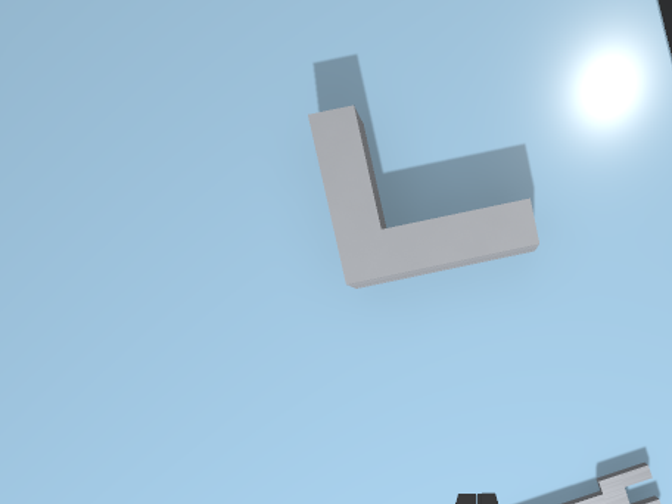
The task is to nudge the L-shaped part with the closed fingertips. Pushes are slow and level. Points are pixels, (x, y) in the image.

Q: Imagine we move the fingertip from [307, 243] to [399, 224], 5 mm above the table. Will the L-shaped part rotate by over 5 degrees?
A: No
